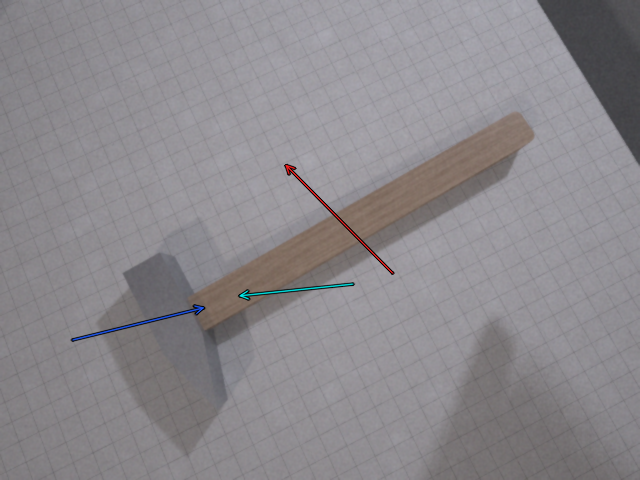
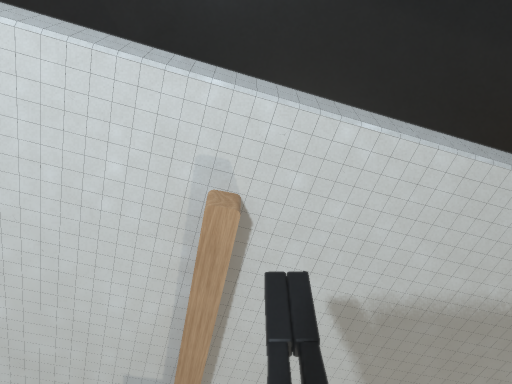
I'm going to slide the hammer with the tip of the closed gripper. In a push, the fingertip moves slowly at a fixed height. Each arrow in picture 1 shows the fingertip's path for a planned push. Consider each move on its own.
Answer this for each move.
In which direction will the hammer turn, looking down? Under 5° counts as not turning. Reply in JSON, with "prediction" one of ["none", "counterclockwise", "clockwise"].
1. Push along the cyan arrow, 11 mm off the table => {"prediction": "counterclockwise"}
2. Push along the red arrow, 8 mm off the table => {"prediction": "counterclockwise"}
